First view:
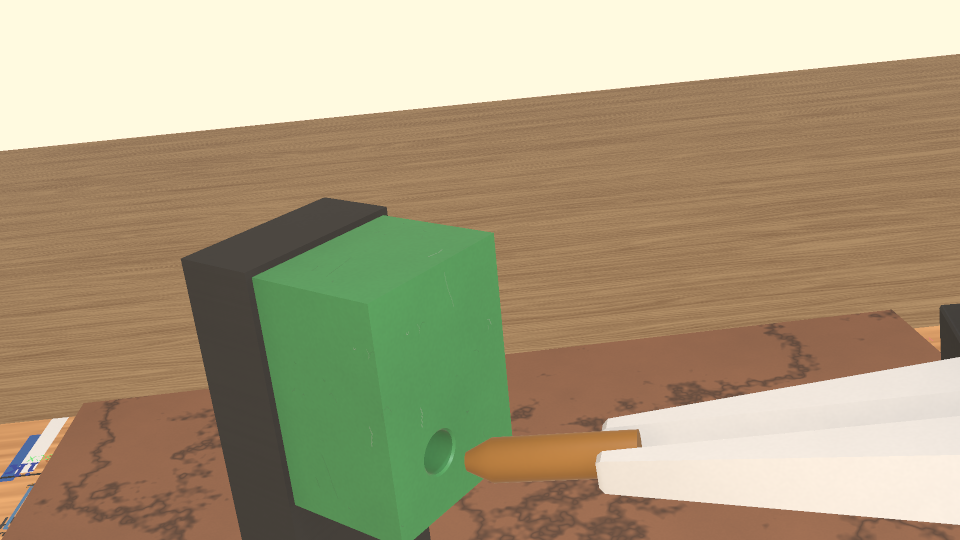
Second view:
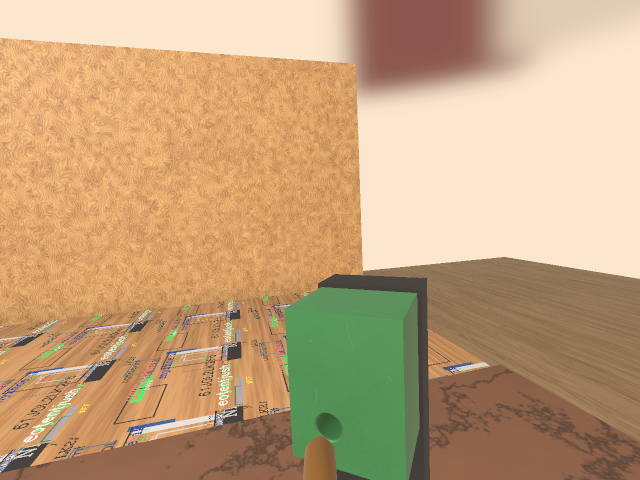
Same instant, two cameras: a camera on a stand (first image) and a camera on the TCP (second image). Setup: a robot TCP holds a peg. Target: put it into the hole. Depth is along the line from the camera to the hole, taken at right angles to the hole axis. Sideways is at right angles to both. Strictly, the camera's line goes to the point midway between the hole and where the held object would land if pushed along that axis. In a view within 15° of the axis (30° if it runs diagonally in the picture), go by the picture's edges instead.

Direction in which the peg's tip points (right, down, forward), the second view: [0.00, 0.00, 1.00]
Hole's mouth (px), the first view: (440, 452)
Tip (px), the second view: (319, 441)
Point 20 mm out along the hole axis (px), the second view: (300, 473)
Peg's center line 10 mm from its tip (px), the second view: (319, 463)
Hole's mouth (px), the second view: (328, 427)
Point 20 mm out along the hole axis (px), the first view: (520, 479)
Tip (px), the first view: (467, 461)

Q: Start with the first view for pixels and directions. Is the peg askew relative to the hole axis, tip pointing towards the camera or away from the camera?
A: Towards

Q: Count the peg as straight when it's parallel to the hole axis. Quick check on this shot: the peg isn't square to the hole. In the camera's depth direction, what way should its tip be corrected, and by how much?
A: Away from the camera, 16°
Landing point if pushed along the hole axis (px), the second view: (328, 427)
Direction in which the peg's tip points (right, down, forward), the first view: [-0.96, 0.10, 0.25]
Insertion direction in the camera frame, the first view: [-0.81, -0.15, 0.57]
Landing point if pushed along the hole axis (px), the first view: (439, 452)
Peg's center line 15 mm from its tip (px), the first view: (540, 457)

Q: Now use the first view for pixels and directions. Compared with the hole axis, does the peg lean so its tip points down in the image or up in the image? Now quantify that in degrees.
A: 20° down
